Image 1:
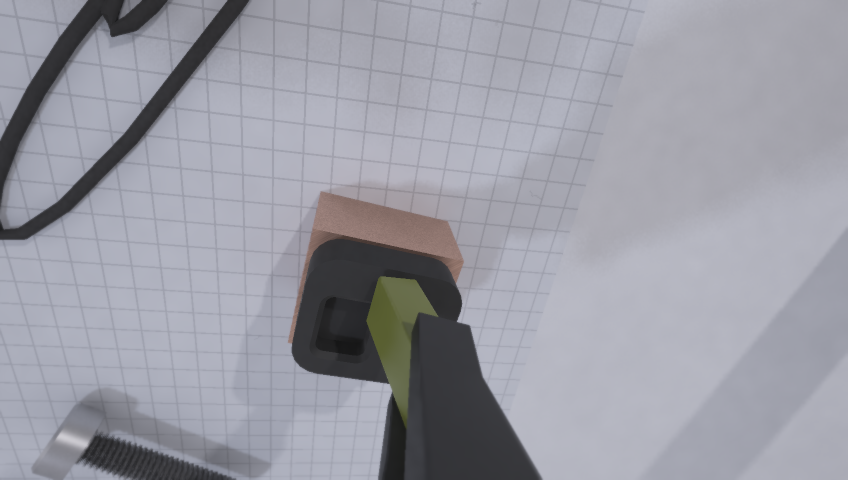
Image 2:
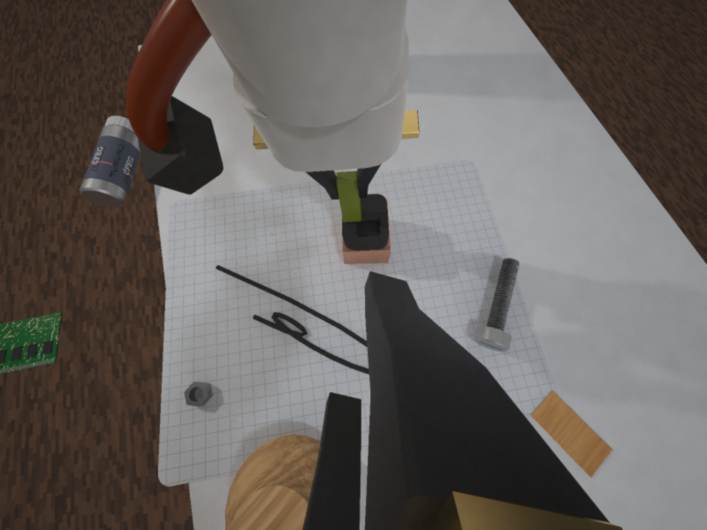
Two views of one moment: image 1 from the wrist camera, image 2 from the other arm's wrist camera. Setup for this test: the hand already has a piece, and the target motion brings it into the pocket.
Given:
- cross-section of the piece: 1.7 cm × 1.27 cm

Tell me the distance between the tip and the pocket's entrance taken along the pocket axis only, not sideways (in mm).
1 mm
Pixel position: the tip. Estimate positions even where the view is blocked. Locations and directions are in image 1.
(390, 300)
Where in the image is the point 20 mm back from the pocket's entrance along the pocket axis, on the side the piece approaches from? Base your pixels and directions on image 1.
(345, 371)
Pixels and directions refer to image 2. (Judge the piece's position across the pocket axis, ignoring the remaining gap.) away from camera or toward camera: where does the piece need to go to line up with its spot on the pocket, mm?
toward camera, 12 mm
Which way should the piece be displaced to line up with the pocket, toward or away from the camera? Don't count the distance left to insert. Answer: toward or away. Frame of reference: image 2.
toward
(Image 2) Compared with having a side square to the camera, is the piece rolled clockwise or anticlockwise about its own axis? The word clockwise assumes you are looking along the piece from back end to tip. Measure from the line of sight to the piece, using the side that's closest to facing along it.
Clockwise
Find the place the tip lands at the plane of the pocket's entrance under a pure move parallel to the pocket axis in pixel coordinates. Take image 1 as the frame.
(390, 298)
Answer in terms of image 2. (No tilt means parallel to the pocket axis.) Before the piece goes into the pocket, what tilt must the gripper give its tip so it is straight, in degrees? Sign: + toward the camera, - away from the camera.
-11°
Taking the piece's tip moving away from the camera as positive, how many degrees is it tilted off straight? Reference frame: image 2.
-11°
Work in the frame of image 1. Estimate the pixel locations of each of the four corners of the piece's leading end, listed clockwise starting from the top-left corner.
(380, 277), (413, 280), (400, 321), (368, 319)
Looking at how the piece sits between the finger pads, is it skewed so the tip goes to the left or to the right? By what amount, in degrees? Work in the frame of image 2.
0°
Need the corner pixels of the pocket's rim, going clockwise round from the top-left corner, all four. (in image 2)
(356, 219), (379, 218), (380, 234), (357, 235)
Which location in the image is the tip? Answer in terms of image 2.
(352, 216)
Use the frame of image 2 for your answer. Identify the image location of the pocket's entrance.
(368, 227)
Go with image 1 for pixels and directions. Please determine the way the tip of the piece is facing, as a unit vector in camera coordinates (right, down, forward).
[-0.31, -0.44, 0.84]
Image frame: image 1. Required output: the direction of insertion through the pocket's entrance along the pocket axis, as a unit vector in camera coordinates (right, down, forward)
[-0.14, -0.41, 0.90]
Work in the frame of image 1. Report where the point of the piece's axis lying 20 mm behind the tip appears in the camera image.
(409, 338)
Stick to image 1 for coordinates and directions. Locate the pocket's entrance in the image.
(345, 330)
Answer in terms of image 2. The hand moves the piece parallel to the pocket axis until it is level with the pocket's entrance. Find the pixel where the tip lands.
(352, 217)
